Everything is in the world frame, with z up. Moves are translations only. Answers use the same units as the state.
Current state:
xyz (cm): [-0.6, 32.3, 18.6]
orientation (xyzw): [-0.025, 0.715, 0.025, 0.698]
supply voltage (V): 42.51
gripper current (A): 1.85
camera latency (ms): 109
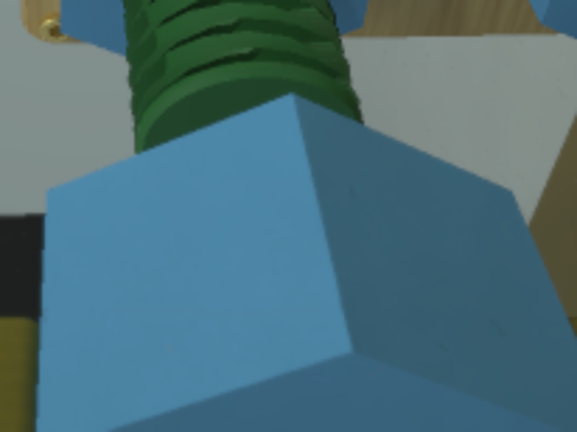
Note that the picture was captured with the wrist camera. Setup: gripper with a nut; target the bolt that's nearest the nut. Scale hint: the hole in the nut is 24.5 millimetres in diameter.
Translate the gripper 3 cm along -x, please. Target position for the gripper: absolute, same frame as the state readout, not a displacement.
[-3.6, 32.3, 18.6]
